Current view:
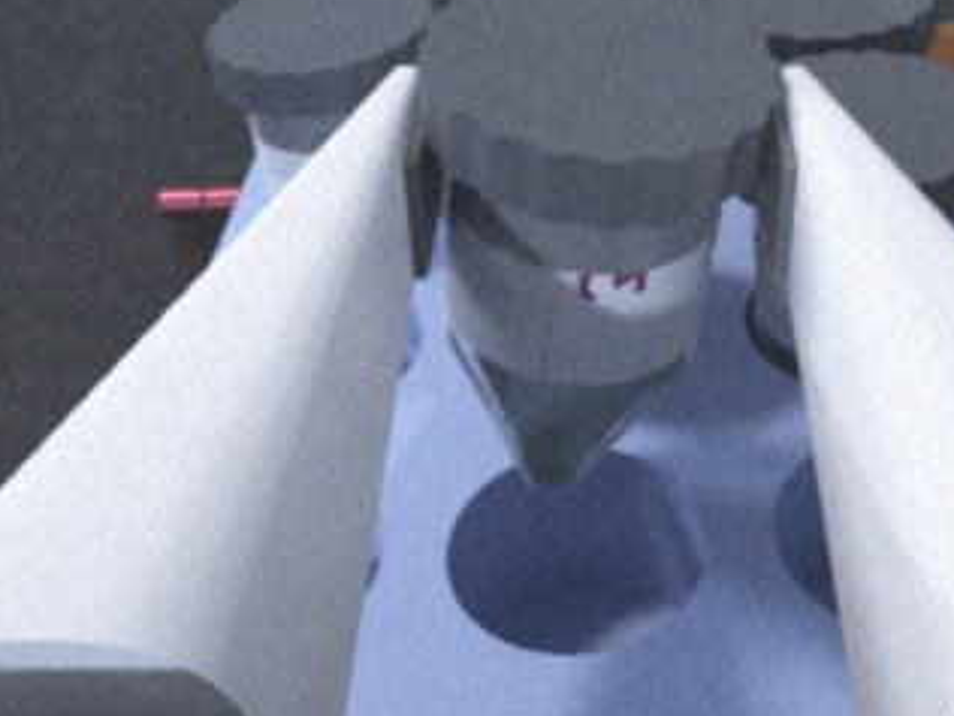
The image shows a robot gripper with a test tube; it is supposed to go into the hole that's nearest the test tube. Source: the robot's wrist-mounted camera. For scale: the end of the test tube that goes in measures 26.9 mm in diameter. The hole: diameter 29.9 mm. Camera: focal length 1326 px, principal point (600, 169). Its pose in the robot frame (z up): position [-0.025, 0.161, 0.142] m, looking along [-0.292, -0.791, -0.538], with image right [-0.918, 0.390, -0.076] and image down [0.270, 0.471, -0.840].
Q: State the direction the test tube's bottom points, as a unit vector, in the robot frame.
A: [0.14, -0.12, -0.98]

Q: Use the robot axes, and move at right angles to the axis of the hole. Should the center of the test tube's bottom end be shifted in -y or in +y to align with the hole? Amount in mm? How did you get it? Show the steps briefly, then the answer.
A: Move right ≈ 1.9 mm, along [-0.96, 0.28, 0.00]
Move away from the camera ≈ -8.1 mm, along [-0.28, -0.96, 0.00]
y: 1.9 × 0.28 + -8.1 × -0.96 = 8.3 mm
Answer: +y, 8.3 mm

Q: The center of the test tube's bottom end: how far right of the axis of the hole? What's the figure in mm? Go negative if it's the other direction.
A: -1.9

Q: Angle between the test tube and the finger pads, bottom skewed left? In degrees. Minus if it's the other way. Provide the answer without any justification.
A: +6

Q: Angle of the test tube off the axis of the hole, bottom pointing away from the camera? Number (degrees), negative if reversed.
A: +4

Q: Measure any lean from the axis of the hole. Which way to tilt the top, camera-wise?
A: Away from the camera.

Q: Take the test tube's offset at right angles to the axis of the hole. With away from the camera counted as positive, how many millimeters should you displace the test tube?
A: -8.1 mm

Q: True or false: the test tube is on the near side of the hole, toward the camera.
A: False

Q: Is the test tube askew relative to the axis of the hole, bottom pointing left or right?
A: left

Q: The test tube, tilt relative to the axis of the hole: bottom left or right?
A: left

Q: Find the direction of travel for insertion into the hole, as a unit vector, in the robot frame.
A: [0.00, 0.00, -1.00]

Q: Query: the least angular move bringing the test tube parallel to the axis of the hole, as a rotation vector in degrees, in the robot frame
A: [7, 8, 0]

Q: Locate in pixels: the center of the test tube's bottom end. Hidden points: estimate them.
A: (551, 473)

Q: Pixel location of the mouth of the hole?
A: (577, 543)

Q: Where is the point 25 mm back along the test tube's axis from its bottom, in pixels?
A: (570, 314)

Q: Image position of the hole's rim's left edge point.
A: (445, 562)

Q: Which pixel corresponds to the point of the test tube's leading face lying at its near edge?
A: (553, 495)

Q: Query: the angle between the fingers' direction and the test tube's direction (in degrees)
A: 89°

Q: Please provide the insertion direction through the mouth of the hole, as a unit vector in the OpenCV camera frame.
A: [0.08, 0.84, 0.54]

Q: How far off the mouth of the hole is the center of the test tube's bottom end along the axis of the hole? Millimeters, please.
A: 3.2 mm

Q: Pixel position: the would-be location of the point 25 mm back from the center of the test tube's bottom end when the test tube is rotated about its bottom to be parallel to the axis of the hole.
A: (528, 305)

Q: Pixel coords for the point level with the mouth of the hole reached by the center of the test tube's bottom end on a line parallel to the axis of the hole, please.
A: (554, 492)
